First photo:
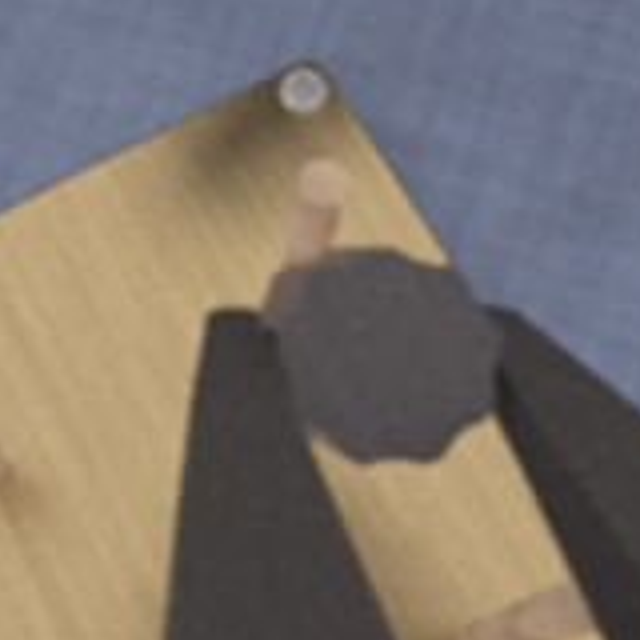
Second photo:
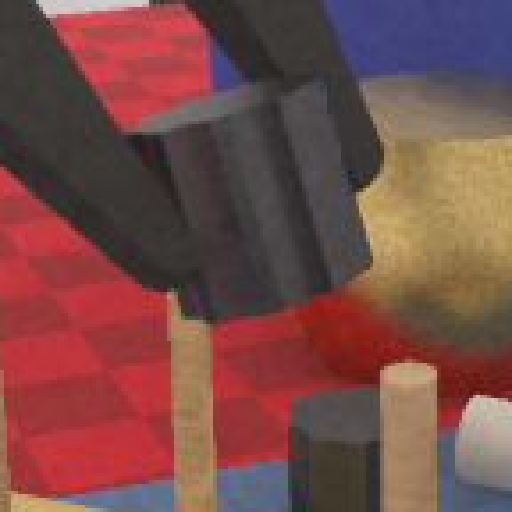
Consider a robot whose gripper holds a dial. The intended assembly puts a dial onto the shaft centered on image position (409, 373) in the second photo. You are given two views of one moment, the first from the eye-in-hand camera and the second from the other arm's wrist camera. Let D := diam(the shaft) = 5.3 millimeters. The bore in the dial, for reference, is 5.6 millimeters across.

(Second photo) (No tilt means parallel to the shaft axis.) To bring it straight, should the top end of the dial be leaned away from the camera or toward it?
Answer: Lean it 8 degrees toward the camera.
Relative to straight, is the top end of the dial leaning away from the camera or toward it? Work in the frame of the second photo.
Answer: It leans 8 degrees away from the camera.
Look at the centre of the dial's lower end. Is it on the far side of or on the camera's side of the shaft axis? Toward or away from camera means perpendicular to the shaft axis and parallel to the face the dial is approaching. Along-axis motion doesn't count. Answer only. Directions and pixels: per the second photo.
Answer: Far side
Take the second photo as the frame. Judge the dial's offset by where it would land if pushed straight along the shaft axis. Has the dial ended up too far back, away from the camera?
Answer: Yes
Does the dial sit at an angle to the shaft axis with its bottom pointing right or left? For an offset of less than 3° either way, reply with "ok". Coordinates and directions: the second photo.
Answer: Right
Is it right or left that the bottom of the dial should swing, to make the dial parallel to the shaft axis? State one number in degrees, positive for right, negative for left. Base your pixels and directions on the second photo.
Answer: -15
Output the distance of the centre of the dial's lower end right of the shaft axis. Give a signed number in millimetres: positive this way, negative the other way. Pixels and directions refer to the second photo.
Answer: -12.5
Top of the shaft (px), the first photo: [322, 182]
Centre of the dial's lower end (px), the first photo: [343, 345]
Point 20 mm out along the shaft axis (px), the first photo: [337, 114]
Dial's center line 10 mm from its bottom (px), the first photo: [365, 351]
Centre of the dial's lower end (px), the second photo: [278, 288]
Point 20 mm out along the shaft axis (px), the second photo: [410, 170]
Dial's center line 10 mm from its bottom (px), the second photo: [250, 194]
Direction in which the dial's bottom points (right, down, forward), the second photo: [0.27, 0.95, 0.18]
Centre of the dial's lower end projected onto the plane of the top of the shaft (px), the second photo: [279, 316]
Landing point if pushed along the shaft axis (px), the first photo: [340, 352]
